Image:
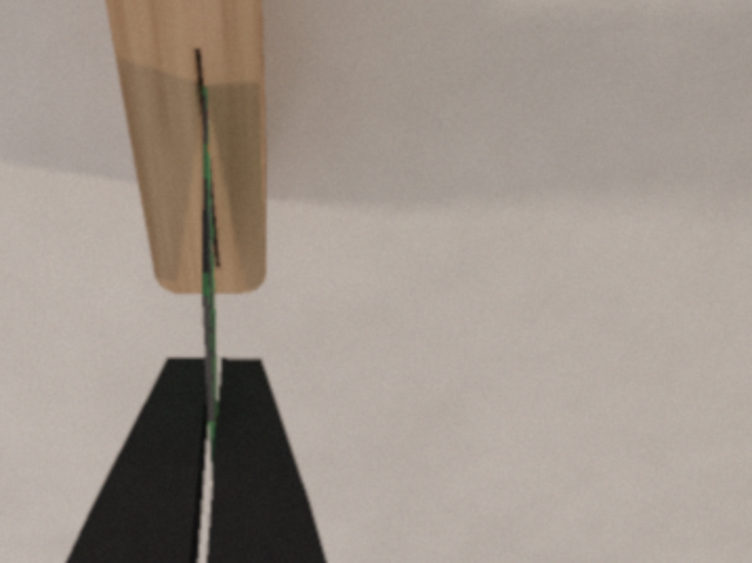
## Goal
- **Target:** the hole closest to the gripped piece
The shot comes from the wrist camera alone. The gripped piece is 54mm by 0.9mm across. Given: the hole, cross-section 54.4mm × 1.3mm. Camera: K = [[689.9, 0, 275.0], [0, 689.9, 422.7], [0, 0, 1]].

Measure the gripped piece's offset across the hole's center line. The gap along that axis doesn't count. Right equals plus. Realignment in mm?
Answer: -1.1 mm
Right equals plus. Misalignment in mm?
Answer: 1.1 mm
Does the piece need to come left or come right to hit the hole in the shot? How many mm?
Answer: Left, 1.1 mm
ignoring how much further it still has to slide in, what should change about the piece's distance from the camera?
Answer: make it closer
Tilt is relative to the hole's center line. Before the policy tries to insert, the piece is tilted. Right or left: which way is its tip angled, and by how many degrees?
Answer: Left, 3 degrees
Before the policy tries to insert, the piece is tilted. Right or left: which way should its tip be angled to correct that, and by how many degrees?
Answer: Right, 3 degrees
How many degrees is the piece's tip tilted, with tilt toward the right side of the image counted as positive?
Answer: -3°
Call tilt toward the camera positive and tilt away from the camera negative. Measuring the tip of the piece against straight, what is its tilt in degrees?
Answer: -8°
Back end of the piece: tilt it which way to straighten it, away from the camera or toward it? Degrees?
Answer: Away from the camera, 8°
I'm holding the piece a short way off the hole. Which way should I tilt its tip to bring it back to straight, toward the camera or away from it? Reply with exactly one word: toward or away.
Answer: toward
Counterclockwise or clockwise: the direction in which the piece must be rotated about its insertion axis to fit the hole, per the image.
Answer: counterclockwise
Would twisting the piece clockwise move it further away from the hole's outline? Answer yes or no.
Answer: Yes
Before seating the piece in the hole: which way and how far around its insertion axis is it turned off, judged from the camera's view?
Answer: clockwise 3°
